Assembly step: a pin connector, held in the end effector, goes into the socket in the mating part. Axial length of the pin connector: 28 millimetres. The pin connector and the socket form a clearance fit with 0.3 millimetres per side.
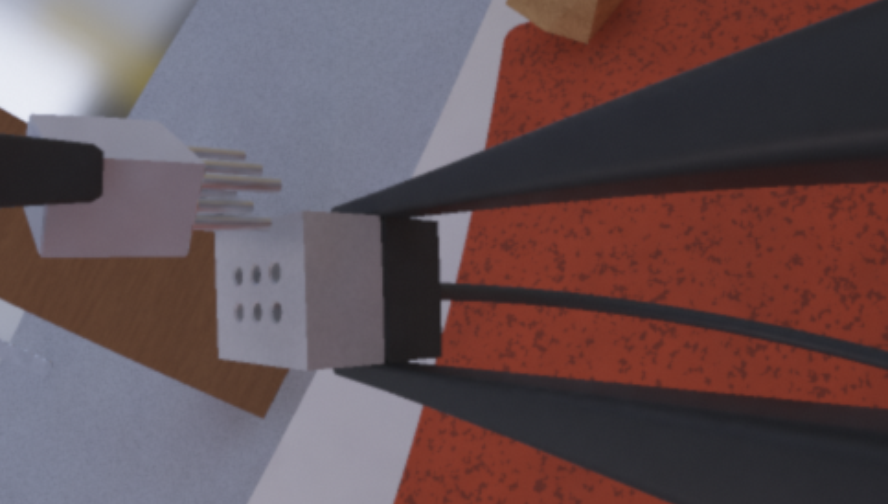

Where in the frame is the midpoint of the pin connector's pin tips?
(254, 189)
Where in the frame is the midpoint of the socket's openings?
(255, 293)
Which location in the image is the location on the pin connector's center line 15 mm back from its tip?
(142, 183)
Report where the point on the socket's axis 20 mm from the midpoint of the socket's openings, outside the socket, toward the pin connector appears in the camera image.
(112, 296)
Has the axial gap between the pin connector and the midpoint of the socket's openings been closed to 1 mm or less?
no
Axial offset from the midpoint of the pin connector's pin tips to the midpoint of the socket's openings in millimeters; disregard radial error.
3 mm
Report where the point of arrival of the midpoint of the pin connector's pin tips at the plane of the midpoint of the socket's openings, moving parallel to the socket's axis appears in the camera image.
(271, 190)
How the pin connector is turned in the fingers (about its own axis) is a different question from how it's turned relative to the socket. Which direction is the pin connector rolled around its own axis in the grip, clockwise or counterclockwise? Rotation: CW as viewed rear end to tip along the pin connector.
clockwise
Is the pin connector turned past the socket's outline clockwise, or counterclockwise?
clockwise
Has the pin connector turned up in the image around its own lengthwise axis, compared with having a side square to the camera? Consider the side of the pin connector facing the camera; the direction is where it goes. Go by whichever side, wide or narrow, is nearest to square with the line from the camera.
no
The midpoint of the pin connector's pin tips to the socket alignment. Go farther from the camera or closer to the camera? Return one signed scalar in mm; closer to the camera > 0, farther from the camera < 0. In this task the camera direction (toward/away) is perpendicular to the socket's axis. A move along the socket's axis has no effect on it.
-4
